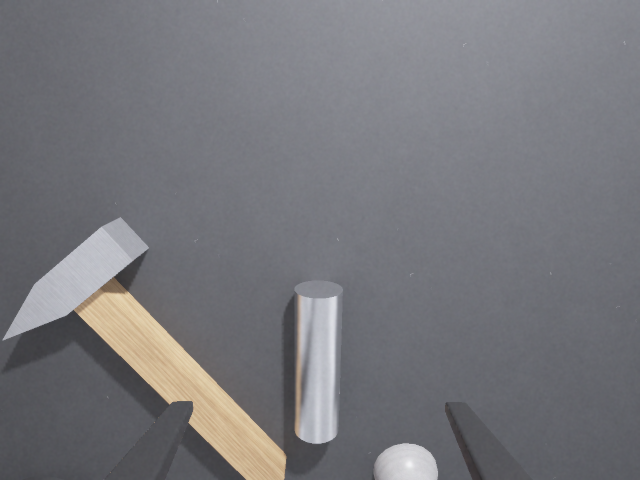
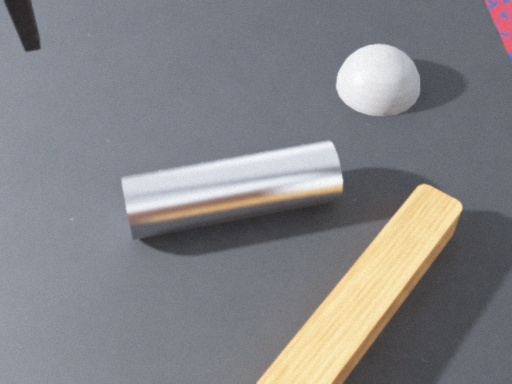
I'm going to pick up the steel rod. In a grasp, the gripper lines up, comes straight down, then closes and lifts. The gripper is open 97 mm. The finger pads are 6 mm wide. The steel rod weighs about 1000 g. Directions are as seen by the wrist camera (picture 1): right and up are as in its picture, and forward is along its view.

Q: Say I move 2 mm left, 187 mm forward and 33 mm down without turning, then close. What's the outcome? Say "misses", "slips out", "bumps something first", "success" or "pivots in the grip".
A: success
